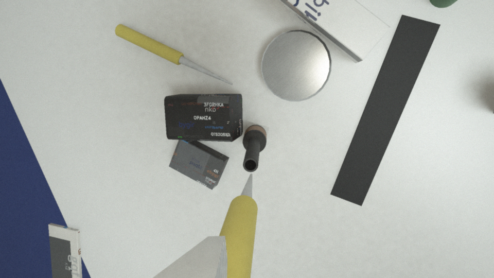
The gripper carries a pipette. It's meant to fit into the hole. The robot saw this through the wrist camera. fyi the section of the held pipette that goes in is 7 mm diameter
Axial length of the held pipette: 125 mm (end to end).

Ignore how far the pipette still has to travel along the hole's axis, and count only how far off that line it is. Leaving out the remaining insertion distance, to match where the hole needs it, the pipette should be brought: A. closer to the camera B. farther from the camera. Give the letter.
B

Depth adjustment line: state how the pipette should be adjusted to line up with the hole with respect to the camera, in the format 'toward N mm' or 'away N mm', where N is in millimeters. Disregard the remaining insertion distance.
away 4.8 mm

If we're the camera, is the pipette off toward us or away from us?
toward us

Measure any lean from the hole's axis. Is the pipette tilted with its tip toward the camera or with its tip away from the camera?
It's tilted 6° with its tip away from the camera.

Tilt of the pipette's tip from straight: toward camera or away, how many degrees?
Away, 6°

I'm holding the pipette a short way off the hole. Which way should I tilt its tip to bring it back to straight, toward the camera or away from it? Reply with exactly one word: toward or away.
toward

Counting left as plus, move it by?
1.5 mm

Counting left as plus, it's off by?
-1.5 mm

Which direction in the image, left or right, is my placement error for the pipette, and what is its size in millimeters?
Right, 1.5 mm
